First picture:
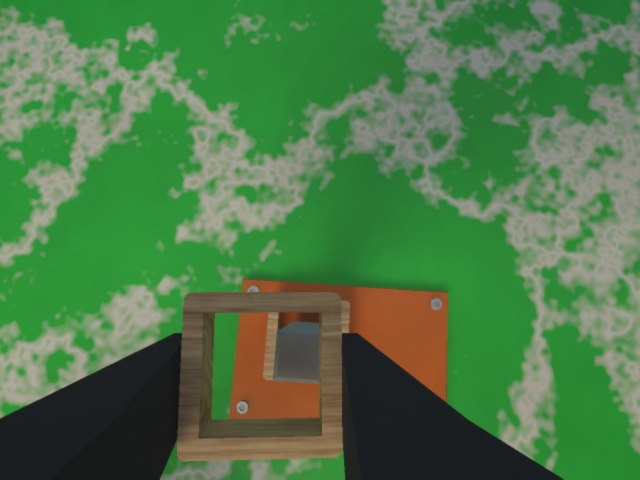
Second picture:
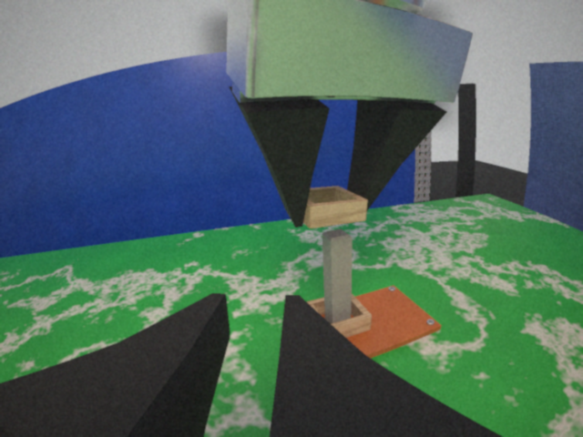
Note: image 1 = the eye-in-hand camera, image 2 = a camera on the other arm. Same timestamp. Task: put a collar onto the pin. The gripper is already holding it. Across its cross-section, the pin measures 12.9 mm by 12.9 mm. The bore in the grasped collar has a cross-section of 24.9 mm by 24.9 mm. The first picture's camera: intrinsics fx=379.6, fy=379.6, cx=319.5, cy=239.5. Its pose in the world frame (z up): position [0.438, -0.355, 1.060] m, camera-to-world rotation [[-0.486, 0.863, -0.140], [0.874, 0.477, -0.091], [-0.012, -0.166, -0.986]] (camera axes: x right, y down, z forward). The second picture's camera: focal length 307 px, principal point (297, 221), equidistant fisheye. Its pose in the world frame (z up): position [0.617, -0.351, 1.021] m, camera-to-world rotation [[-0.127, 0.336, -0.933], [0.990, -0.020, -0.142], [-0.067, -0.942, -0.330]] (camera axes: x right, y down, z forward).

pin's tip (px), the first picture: (298, 358)
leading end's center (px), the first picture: (266, 363)
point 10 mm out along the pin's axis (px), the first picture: (295, 363)
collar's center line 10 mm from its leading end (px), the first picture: (262, 372)
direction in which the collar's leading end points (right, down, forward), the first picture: [-0.05, 0.13, 0.99]
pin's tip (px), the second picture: (336, 233)
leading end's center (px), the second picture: (325, 214)
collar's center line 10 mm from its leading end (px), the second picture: (325, 197)
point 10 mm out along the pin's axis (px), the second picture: (336, 216)
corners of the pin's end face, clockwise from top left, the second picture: (324, 231), (340, 228), (348, 234), (332, 237)
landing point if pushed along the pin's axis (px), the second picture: (325, 235)
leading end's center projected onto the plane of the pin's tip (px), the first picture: (273, 356)
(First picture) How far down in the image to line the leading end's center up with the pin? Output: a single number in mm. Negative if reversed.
0.5
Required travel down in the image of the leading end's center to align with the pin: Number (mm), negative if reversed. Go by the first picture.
0.5
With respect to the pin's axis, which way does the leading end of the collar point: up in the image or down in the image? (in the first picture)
up
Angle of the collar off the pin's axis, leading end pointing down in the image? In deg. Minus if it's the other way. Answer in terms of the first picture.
-2.4
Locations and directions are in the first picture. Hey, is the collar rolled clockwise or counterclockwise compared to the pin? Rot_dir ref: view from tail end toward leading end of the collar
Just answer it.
counterclockwise
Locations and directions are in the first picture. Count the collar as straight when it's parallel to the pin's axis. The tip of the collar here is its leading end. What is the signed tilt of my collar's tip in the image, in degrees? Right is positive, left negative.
-3.8°
